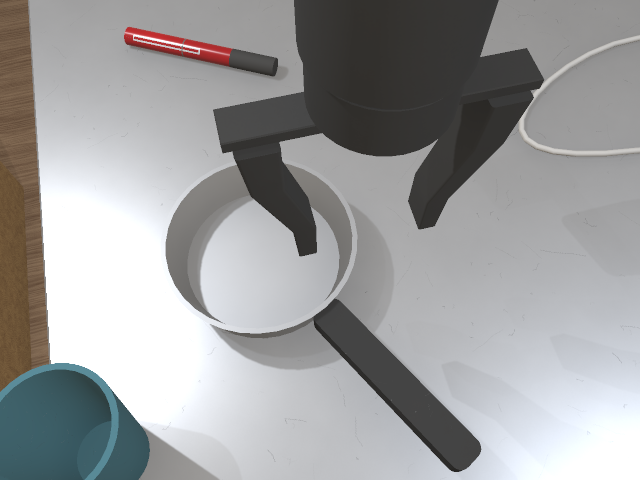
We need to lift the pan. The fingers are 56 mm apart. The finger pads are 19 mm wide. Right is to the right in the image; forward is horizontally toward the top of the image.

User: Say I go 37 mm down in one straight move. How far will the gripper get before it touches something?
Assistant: All the way
